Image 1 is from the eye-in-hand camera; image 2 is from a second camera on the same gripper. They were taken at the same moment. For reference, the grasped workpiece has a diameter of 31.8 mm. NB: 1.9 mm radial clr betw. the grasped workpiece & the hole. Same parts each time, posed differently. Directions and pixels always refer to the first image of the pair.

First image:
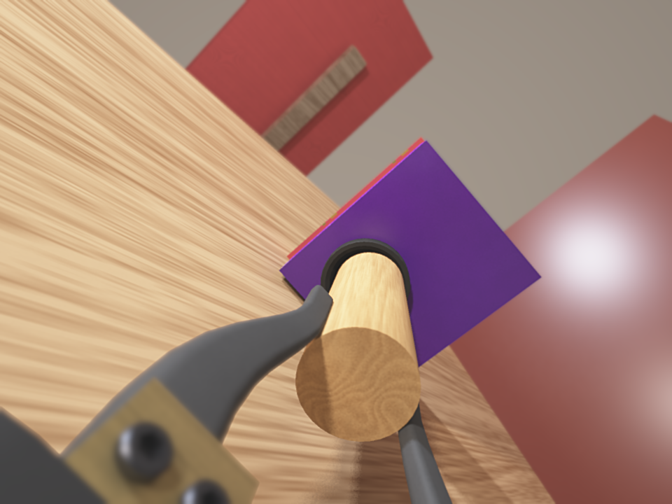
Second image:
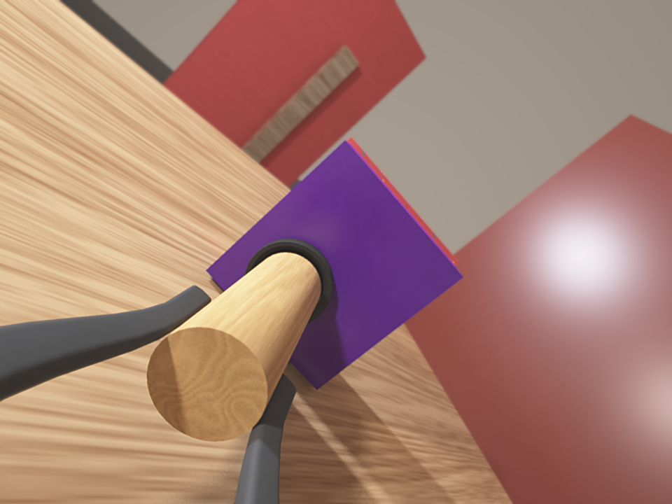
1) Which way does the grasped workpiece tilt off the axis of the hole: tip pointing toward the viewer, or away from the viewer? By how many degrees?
0.1 degrees toward

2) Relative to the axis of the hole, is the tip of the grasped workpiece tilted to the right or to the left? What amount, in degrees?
0.1 degrees left

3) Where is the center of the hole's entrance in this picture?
(364, 285)

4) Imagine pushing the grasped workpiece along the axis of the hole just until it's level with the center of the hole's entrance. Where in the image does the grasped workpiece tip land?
(370, 279)

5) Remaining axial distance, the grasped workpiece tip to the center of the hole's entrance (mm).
11 mm

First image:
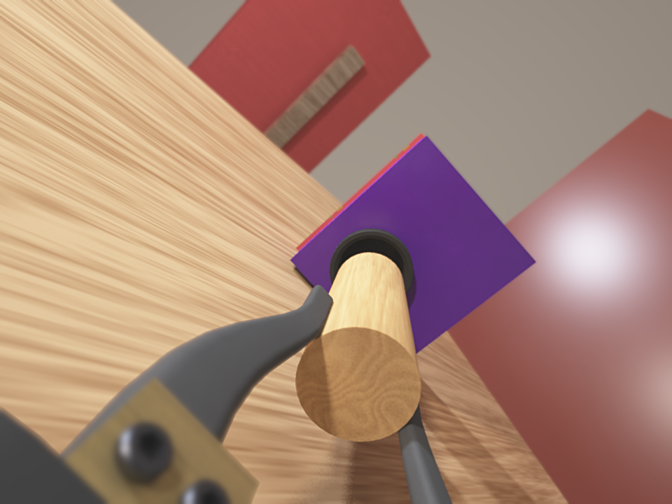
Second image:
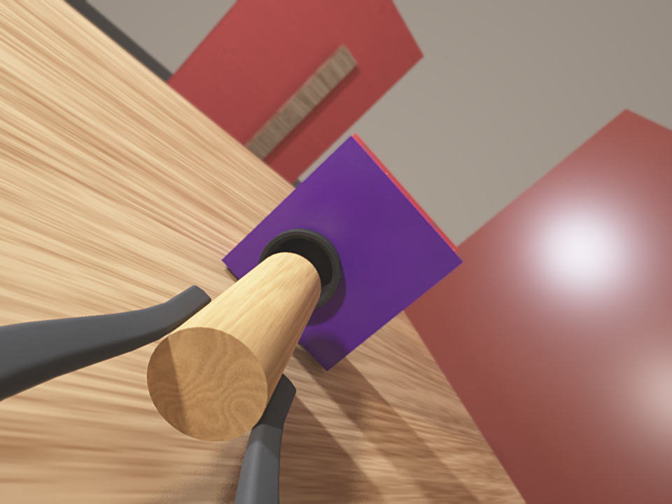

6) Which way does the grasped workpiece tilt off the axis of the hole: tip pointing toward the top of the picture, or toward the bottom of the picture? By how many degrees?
0.0 degrees

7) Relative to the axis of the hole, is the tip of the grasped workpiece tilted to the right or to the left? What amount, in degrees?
0.0 degrees

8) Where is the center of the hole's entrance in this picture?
(370, 272)

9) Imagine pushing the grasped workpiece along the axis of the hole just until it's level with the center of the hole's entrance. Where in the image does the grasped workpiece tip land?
(370, 272)

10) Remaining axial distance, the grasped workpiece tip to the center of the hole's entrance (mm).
26 mm

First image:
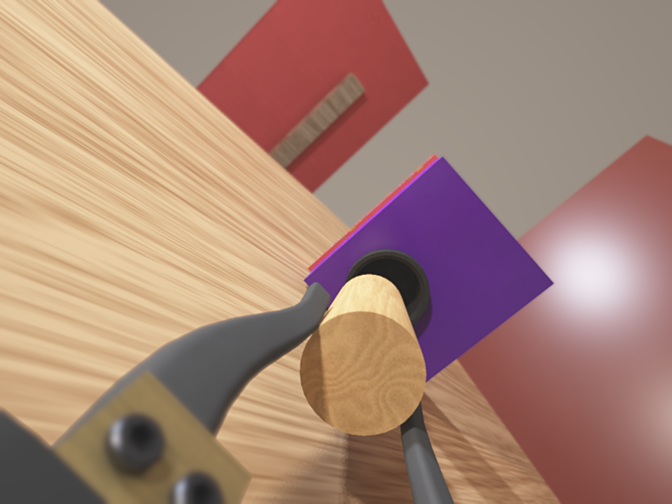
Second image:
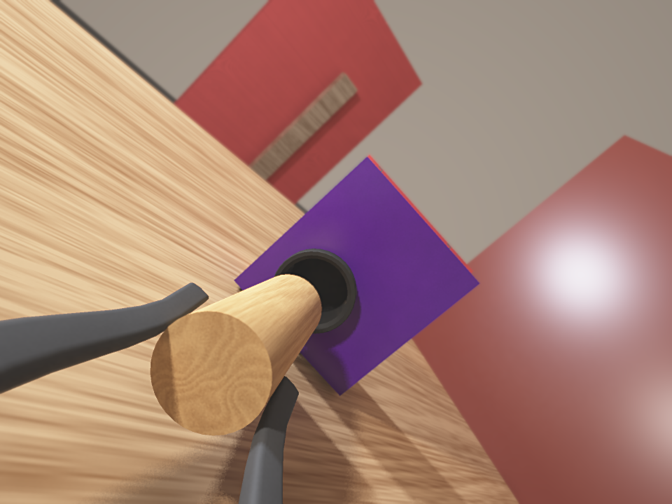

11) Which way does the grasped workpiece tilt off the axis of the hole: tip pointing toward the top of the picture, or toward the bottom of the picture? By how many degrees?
5.8 degrees down

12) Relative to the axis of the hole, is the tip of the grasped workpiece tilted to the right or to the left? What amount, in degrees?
0.4 degrees left

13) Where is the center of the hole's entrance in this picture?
(386, 292)

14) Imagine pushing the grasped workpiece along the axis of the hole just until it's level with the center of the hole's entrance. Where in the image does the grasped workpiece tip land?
(370, 296)

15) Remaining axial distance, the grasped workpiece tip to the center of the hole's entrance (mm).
22 mm
